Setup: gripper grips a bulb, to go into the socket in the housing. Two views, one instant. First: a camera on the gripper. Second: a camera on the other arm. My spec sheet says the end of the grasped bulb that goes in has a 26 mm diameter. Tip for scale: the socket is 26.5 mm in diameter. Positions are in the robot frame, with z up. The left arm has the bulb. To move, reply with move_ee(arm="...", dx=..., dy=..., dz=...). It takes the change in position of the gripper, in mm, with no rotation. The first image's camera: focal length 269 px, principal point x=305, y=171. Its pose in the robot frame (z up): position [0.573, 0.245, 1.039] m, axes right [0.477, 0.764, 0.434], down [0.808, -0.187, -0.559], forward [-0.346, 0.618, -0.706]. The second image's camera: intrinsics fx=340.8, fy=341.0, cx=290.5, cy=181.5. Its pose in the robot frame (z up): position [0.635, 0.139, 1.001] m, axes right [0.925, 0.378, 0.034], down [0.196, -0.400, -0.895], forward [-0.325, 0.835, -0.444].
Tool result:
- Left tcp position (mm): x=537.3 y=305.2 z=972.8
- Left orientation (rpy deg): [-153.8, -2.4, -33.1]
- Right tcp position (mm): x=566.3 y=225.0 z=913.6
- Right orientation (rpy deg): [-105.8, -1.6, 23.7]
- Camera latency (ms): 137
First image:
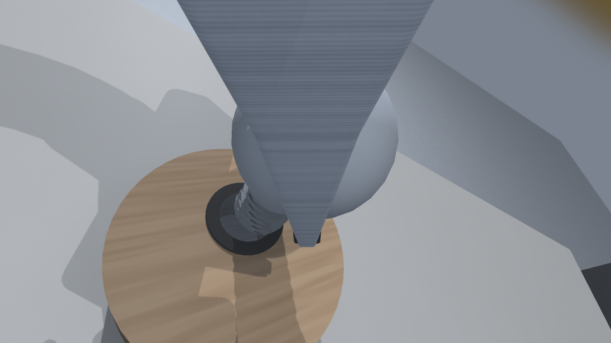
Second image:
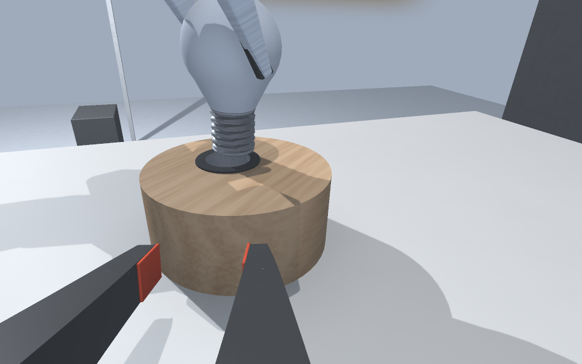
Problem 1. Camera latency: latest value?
137 ms
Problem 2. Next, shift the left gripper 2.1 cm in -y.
move_ee(arm="left", dx=0.0, dy=-21.0, dz=0.0)
